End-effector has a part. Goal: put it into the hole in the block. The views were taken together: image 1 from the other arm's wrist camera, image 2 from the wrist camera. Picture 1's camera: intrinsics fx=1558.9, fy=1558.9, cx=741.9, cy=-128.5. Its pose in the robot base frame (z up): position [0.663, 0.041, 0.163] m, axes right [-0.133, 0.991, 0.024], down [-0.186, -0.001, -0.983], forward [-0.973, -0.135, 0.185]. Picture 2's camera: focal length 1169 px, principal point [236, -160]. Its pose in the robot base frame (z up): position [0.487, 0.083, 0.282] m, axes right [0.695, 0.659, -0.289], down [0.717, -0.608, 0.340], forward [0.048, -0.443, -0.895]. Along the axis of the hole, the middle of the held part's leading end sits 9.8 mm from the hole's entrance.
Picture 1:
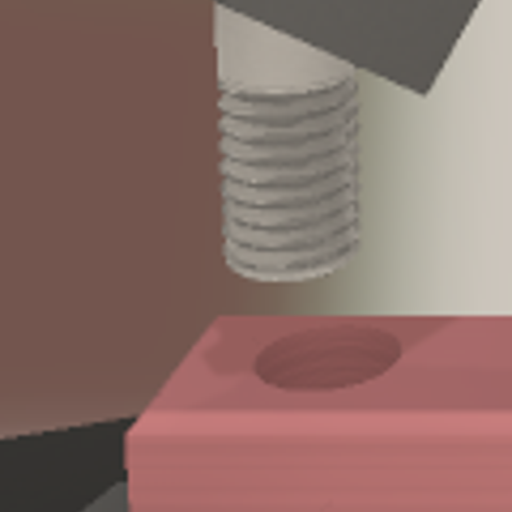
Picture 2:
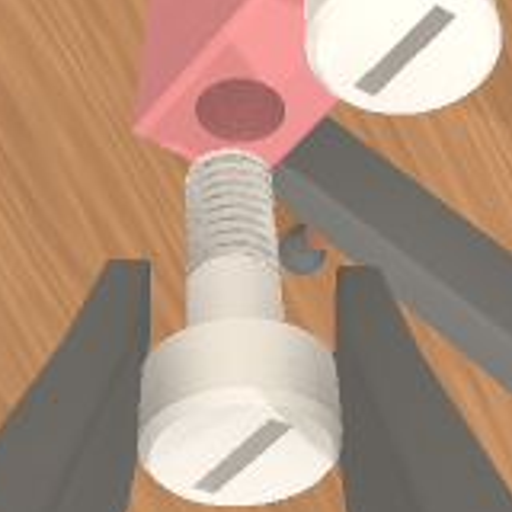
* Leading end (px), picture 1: [293, 253]
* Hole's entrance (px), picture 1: [328, 356]
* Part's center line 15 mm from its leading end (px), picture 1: [289, 93]
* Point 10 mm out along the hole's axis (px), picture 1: [324, 251]
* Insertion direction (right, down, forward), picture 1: [0.00, 0.99, 0.15]
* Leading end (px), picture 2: [228, 176]
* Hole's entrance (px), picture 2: [240, 111]
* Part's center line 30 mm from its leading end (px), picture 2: [238, 379]
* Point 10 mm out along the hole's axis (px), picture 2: [238, 165]
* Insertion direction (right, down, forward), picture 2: [0.03, -0.55, 0.84]
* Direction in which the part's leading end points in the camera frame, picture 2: [-0.04, -0.55, 0.84]
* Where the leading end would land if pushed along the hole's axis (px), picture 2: [231, 122]
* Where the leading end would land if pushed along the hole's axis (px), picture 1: [298, 357]

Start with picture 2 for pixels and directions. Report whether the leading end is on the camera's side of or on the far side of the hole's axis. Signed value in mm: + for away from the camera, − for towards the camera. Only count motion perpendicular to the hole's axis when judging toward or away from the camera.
2.4

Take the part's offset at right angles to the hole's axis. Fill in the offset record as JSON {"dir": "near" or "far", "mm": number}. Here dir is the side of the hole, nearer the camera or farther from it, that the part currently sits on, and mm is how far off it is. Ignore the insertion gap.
{"dir": "far", "mm": 2.4}

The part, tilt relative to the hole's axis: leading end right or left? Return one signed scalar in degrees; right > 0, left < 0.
-4

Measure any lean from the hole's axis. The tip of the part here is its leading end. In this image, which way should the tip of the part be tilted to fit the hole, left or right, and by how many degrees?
Right, 4 degrees
